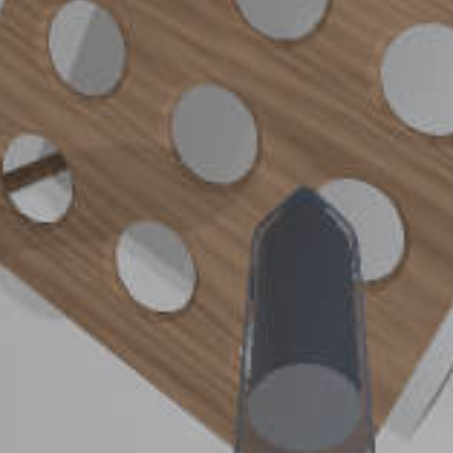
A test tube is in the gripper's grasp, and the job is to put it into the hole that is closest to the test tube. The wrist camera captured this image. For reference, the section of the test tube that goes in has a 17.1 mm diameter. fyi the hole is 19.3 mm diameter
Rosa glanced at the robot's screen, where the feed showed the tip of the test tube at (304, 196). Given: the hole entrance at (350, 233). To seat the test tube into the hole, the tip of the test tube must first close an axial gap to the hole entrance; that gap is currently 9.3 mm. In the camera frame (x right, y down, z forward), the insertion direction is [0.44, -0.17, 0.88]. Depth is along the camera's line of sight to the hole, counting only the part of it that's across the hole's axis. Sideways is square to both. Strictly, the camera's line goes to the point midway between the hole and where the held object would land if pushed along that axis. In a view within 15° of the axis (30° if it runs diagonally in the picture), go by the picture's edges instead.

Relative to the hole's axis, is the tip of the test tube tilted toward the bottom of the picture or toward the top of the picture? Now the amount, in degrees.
27° up
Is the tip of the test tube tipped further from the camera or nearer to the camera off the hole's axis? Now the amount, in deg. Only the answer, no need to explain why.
11° further
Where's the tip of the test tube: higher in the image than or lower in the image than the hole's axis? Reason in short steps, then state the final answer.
Tip at (304, 196), hole at (350, 233)
Gap along the axis ≈ 9.3 mm
Pushed straight in, it lands at (327, 181)
Its miss has a component of 55.1 px toward the top of the picture
Scale that way ≈ 5.68 px/mm
Offset = 55.1 / 5.68 = 9.7 mm
Answer: higher
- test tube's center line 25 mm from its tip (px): (304, 287)
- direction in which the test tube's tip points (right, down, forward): [0.01, -0.41, 0.91]
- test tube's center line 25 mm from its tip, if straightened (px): (231, 245)
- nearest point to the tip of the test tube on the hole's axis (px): (329, 250)
